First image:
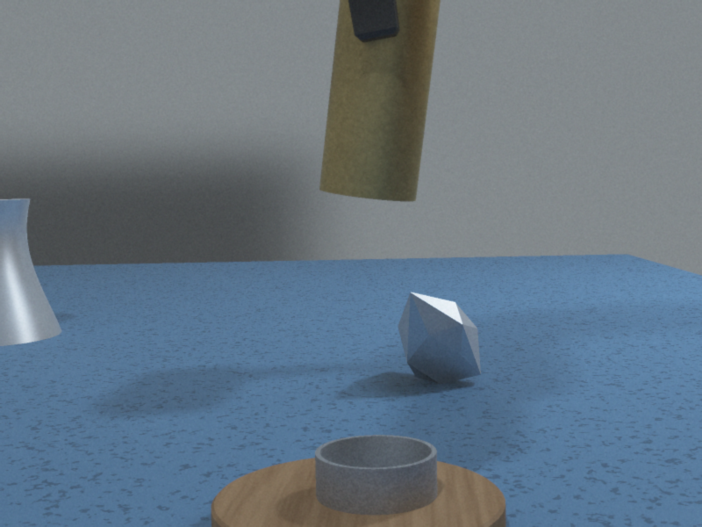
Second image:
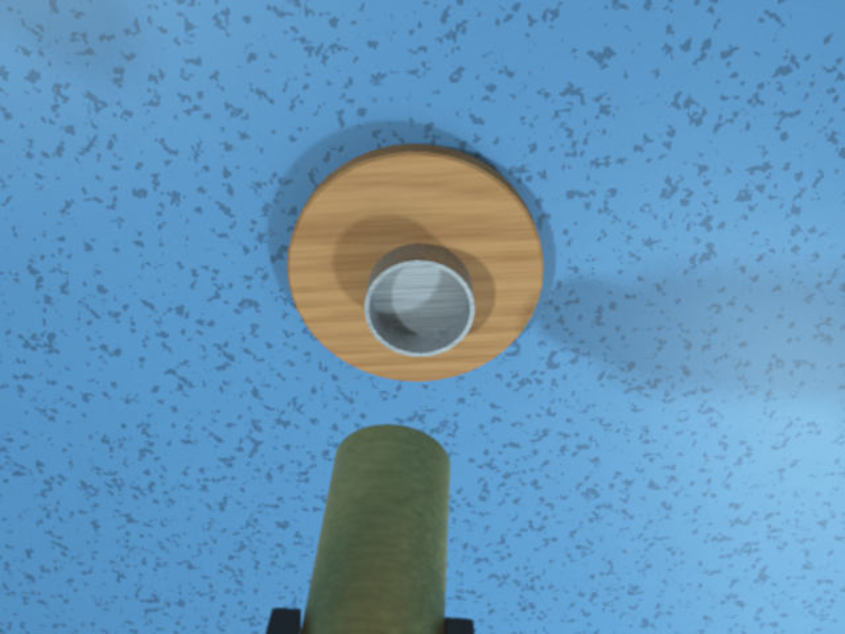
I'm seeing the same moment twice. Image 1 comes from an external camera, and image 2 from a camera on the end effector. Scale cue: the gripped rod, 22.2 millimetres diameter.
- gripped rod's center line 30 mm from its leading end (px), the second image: (375, 609)
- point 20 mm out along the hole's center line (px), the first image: (374, 367)
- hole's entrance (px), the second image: (419, 310)
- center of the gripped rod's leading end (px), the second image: (392, 464)
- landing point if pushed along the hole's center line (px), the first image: (372, 455)
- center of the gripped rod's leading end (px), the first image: (367, 194)
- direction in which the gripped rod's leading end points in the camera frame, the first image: [-0.11, 0.98, 0.15]
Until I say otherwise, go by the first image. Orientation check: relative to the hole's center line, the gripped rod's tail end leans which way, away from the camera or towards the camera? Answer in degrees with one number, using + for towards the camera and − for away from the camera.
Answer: 3
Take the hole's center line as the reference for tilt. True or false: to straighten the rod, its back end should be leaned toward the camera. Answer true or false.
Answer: false
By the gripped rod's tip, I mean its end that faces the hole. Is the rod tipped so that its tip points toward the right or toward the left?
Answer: Its tip points toward the left.
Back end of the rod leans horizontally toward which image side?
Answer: Right
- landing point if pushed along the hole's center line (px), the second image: (403, 309)
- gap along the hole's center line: 61 mm
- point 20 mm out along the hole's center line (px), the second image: (418, 351)
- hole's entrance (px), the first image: (375, 450)
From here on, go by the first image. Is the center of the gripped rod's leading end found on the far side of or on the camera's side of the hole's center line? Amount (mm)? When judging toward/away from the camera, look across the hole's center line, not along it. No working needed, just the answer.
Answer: camera's side, 4 mm
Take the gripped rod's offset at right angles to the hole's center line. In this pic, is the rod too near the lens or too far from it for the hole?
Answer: Too near
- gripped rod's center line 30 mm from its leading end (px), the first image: (382, 61)
